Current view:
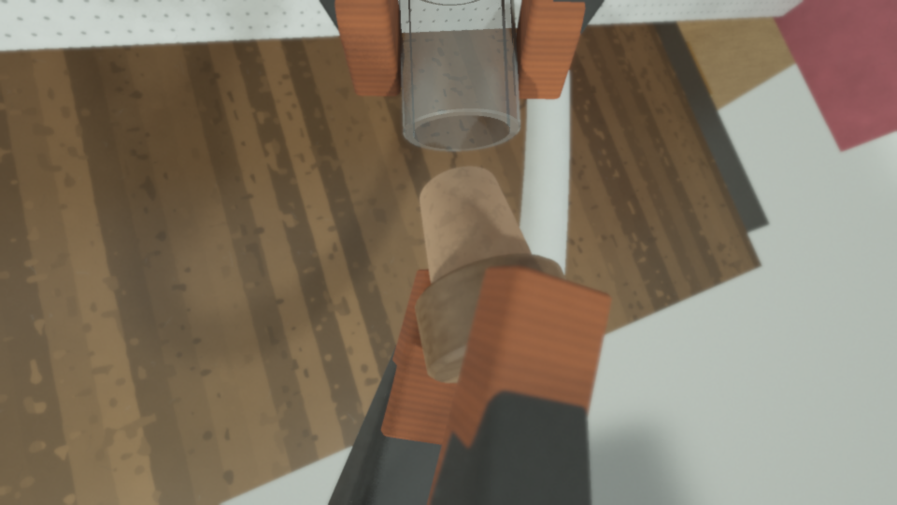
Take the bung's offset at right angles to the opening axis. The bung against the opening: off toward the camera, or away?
away
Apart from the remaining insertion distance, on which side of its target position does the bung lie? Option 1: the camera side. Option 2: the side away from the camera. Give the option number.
2
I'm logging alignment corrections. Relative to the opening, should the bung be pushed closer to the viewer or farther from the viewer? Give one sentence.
It should be pushed closer to the viewer.
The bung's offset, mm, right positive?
-1.2 mm
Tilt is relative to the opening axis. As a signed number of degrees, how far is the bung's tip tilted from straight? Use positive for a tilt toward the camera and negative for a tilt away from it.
-26°
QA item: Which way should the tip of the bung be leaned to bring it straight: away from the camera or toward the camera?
The tip should be leaned 26° toward the camera.
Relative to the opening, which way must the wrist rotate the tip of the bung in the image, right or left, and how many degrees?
Right, 12 degrees
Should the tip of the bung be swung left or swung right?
It should be swung right.
